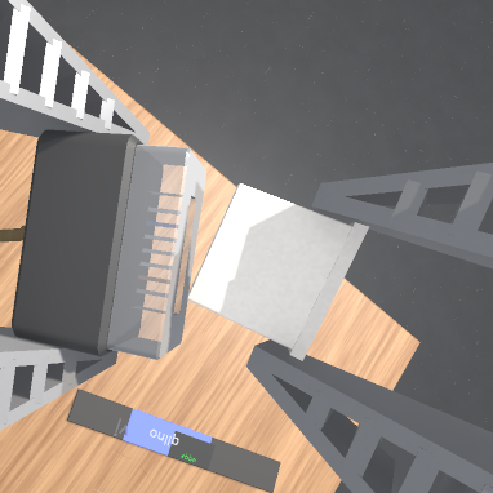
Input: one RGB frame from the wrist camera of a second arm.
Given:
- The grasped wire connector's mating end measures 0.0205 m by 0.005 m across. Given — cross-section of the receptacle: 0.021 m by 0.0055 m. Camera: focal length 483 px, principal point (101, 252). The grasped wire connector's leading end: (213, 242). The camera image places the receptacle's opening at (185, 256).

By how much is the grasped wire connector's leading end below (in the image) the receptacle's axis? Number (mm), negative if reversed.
-3.0
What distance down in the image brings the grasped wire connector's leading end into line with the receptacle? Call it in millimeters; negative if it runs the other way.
3.0
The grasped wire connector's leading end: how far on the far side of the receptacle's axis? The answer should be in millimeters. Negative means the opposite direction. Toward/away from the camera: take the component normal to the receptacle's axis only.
-4.1
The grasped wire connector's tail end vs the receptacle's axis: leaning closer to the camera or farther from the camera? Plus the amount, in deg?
Farther, 1°
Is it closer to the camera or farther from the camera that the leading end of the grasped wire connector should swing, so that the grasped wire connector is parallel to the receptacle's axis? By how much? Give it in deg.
Farther, 1°
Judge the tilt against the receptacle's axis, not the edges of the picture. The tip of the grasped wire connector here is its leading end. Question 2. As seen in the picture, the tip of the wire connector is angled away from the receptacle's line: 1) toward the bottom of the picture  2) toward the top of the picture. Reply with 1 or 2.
2
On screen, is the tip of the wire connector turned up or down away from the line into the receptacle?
up
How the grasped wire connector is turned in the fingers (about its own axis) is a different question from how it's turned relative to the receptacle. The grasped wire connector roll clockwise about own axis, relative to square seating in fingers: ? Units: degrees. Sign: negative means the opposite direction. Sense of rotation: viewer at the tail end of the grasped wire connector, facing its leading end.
3
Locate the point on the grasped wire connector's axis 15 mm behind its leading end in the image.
(303, 280)
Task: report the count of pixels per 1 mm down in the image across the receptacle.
5.6
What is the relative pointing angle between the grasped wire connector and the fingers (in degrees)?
13°
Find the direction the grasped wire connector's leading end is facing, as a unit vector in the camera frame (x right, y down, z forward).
[-0.86, -0.41, 0.31]
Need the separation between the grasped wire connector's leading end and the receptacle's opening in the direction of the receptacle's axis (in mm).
5.1 mm
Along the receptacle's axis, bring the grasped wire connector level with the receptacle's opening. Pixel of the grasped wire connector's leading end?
(183, 238)
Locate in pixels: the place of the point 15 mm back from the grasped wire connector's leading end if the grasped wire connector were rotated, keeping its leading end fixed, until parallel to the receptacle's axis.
(311, 255)
